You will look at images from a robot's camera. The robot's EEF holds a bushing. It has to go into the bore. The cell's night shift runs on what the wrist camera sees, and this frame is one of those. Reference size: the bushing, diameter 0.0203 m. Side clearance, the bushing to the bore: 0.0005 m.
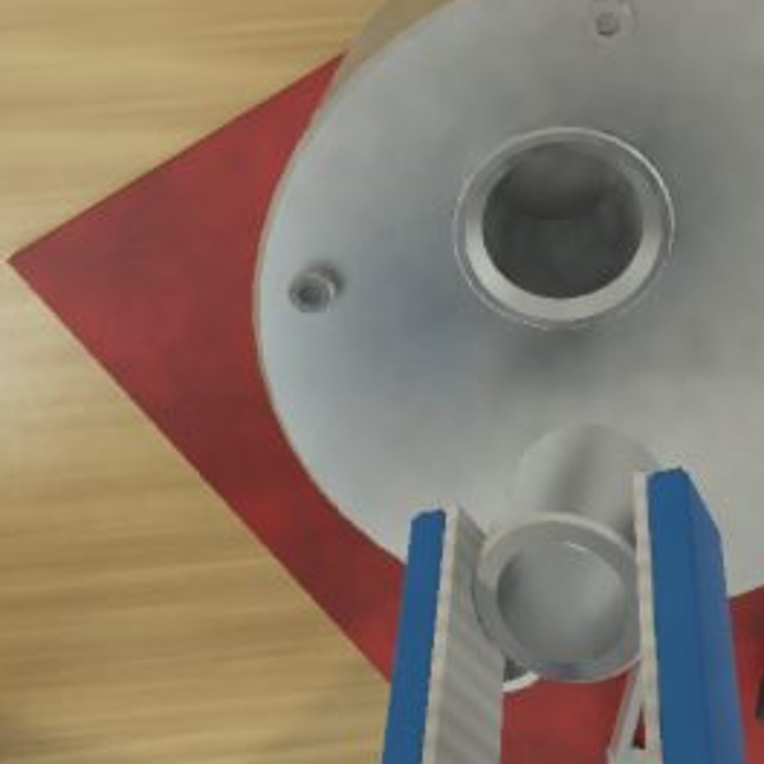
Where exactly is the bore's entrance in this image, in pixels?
(564, 233)
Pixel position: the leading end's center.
(591, 500)
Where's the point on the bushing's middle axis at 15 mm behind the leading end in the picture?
(569, 576)
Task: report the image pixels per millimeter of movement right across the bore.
7.8
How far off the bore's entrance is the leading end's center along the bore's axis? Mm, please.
15.0 mm
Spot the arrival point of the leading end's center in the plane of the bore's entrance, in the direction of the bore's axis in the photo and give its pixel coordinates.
(582, 426)
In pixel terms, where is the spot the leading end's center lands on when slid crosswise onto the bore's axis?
(572, 290)
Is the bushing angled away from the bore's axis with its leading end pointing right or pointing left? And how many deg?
right, 13.2°
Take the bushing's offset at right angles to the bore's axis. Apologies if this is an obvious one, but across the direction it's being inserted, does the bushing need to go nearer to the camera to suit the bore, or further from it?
nearer
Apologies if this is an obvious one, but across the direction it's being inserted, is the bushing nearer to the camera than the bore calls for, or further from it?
further
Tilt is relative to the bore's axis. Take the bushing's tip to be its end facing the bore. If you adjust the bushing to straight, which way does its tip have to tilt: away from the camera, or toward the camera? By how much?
Toward the camera, 9.4 degrees
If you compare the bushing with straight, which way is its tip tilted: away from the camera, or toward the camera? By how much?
Away from the camera, 9.4 degrees
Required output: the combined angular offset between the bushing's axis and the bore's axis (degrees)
16.2°
